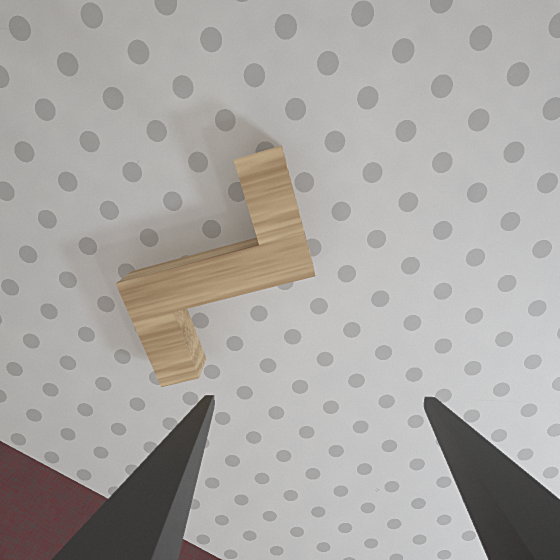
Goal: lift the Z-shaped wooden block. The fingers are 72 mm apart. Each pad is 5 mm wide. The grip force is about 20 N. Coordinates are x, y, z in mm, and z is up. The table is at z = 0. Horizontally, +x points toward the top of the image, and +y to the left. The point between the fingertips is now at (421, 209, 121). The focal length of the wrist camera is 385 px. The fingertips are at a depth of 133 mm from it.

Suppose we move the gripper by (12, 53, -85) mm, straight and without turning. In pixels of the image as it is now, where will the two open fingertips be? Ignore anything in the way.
(145, 283) and (276, 283)

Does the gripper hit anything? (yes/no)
no

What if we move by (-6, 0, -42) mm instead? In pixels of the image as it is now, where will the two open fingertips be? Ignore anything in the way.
(232, 353) and (391, 354)

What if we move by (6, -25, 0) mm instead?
(288, 386) and (502, 387)
